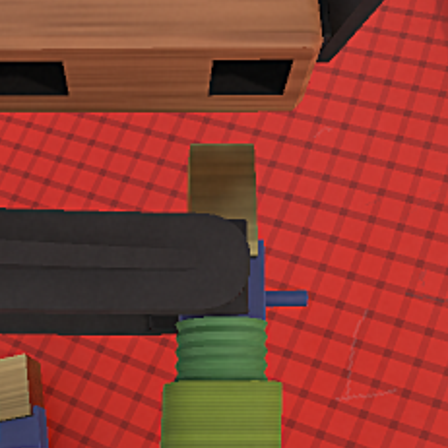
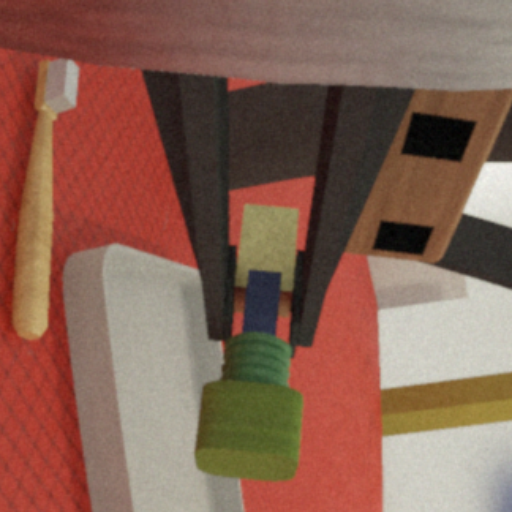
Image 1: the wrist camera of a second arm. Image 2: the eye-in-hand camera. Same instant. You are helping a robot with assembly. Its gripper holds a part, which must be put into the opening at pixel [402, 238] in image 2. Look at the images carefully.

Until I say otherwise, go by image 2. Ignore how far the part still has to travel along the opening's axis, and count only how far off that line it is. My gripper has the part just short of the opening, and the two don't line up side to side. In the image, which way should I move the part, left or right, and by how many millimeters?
Right, 26.7 mm
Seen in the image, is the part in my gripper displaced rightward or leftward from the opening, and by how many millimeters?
Leftward, 26.7 mm
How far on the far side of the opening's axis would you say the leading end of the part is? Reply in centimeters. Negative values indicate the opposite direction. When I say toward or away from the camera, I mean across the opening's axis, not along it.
-0.48
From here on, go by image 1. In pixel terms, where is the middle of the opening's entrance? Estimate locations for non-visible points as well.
(249, 78)
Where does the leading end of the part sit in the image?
(219, 154)
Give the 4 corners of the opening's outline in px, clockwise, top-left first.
(212, 59), (293, 59), (282, 95), (207, 95)
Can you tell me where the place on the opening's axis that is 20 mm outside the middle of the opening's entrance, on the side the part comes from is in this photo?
(255, 216)
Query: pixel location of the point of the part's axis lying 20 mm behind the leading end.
(221, 271)
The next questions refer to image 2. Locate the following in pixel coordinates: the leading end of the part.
(270, 220)
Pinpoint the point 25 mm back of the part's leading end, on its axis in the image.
(259, 332)
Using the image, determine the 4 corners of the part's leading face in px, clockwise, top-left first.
(246, 204), (297, 208), (293, 237), (245, 232)
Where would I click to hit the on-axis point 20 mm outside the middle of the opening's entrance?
(402, 325)
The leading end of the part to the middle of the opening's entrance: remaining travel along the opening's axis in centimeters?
0.07 cm
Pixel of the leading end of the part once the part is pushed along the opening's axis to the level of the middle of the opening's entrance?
(271, 218)
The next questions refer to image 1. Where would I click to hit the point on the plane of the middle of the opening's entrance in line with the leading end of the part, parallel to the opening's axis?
(219, 150)
